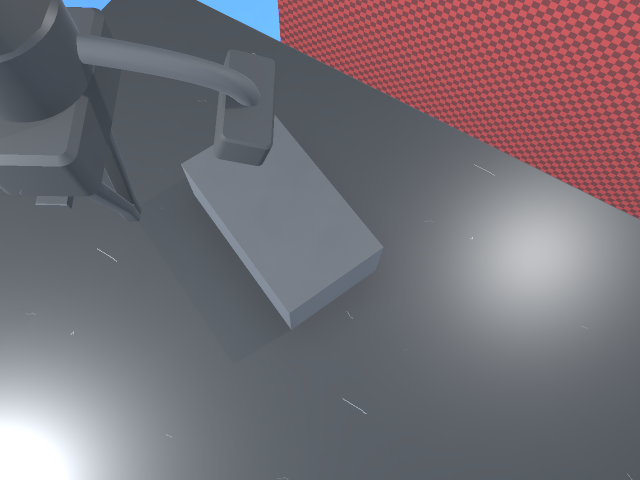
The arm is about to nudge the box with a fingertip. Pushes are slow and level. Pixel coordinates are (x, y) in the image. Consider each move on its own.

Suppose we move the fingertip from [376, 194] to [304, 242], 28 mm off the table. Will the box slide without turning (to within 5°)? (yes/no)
no

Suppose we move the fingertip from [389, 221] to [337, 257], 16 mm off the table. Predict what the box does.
It slides, and turns clockwise by about 15° (seen from above).

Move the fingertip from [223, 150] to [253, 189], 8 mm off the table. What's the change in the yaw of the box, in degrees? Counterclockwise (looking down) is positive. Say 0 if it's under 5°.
0

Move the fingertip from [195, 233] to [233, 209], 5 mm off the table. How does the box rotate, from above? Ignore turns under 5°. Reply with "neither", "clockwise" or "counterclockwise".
clockwise

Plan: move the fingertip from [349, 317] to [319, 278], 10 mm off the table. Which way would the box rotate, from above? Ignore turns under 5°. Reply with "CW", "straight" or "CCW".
straight

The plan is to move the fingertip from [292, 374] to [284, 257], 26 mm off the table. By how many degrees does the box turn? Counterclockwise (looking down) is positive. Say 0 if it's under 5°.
0

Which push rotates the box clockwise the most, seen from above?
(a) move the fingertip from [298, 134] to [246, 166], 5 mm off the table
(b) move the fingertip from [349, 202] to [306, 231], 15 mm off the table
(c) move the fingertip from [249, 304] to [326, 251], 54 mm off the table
(b)
